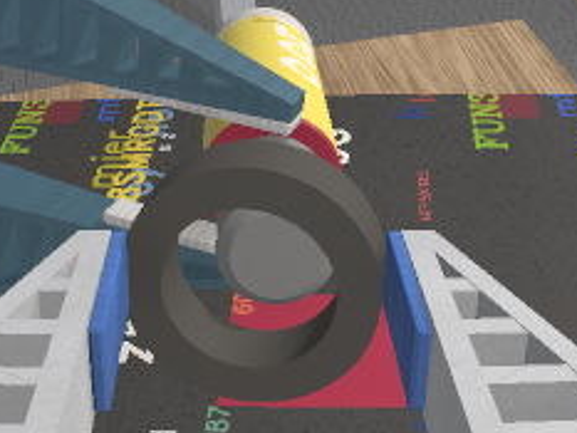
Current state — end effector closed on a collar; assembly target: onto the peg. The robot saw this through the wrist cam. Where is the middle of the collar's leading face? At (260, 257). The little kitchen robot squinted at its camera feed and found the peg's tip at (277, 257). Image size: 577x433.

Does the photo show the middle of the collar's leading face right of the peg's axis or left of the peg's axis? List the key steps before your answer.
Leading end at (260, 257), peg at (277, 257)
Gap along the axis ≈ 9.0 mm
Pushed straight on, it lands at (259, 229)
Its miss has a component of 16.2 px left
Scale that way ≈ 7.01 px/mm
Offset = 16.2 / 7.01 = 2.3 mm
Answer: Left

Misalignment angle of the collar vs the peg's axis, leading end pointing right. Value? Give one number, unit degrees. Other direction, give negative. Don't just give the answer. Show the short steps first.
Leading end at (260, 257)
10 mm back along its center line: (247, 292)
If it were straight, that would be at (261, 292)
The difference has a component of 14.2 px left
At about 7.95 px/mm, that's 14.2 / 7.95 = 1.8 mm
Its back end leans asin(1.8 / 10) = 10° that way, so its leading end points right
Answer: +10

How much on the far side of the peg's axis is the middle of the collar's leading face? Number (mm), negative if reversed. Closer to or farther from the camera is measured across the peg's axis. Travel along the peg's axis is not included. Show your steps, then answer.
Leading end at (260, 257), peg at (277, 257)
Gap along the axis ≈ 9.0 mm
Pushed straight on, it lands at (259, 229)
Its miss has a component of 29.1 px towards the camera
Scale that way ≈ 6.33 px/mm
Offset = 29.1 / 6.33 = 4.6 mm
Answer: -4.6

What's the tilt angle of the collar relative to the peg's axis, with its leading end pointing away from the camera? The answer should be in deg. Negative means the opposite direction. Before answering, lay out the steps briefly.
Leading end at (260, 257)
10 mm back along its center line: (247, 292)
If it were straight, that would be at (261, 292)
The difference has a component of 0.0 px away from the camera
At about 7.01 px/mm, that's 0.0 / 7.01 = 0.0 mm
Its back end leans asin(0.0 / 10) = 0° that way
Answer: 0
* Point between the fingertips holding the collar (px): (256, 268)
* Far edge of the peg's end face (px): (279, 299)
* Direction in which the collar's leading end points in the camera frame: [0.18, -0.40, 0.90]
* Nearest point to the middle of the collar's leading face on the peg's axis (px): (279, 286)
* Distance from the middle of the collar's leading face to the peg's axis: 5.1 mm
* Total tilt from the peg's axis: 10 degrees
